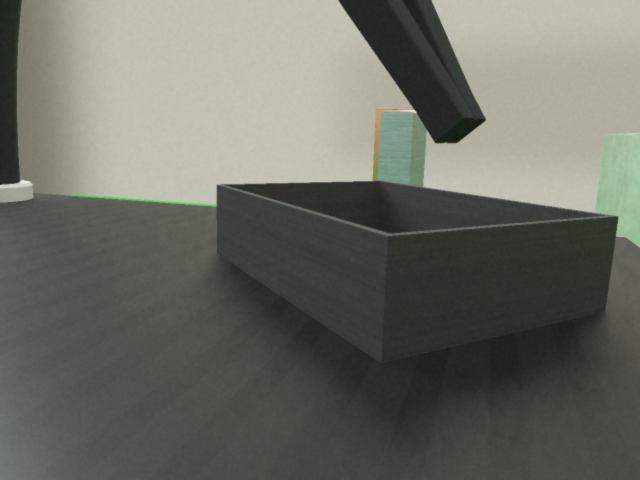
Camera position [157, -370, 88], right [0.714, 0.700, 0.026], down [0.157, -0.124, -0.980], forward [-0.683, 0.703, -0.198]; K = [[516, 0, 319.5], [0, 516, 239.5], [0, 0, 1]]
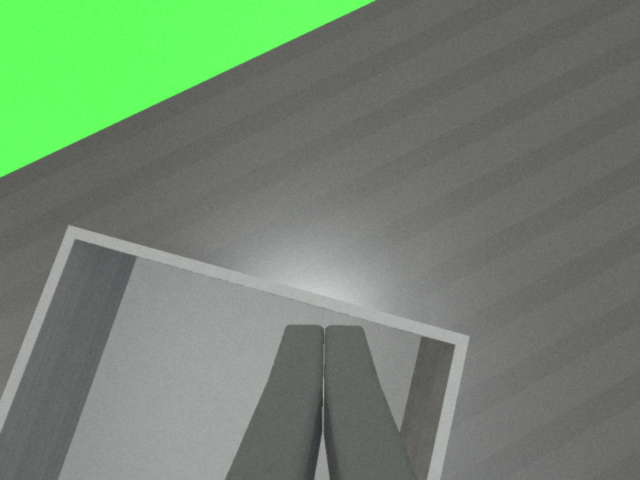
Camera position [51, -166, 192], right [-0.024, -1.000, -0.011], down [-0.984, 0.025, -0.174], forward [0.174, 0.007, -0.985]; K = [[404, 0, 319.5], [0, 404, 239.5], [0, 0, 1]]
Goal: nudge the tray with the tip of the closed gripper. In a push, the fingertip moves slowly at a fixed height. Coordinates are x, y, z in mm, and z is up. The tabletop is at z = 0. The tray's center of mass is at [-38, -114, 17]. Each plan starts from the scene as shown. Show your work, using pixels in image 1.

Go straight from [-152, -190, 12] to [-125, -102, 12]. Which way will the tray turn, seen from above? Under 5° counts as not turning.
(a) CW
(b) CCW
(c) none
Center of mass: [380, 252]
Path: [178, 246] to [298, 236]
Looking along the push, its line passes 88 mm left of the center of mass.
Pushing on the left turns it clockwise.
Answer: a

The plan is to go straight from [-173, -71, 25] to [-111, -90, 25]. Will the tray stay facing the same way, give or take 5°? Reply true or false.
Center of mass: [380, 252]
Path: [287, 208] to [324, 220]
Looking along the push, its line passes 2 mm left of the center of mass.
That leaves almost no lever to turn it.
Answer: true

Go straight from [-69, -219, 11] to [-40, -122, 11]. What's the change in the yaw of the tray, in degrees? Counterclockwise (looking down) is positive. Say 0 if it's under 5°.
Center of mass: [380, 252]
Path: [211, 280] to [369, 262]
The line of the push goes through the center of mass.
That leaves almost no lever to turn it.
Answer: 0

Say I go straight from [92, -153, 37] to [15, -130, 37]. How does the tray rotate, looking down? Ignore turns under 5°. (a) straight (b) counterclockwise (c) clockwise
Center of mass: [380, 252]
Path: [577, 271] to [442, 236]
The line of the push goes through the center of mass.
That leaves almost no lever to turn it.
Answer: a
